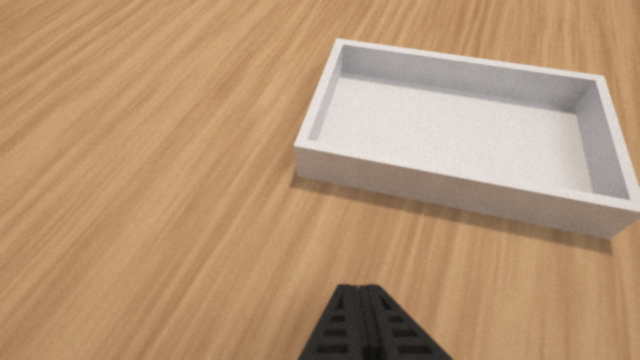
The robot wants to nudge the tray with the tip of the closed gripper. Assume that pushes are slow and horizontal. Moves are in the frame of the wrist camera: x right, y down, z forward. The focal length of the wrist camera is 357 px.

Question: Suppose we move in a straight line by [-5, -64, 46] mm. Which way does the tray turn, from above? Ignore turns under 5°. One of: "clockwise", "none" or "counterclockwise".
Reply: clockwise

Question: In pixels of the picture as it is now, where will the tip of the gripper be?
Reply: [333, 111]

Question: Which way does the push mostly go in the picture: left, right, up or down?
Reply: up

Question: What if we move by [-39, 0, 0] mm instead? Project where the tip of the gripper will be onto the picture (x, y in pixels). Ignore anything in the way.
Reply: [225, 296]
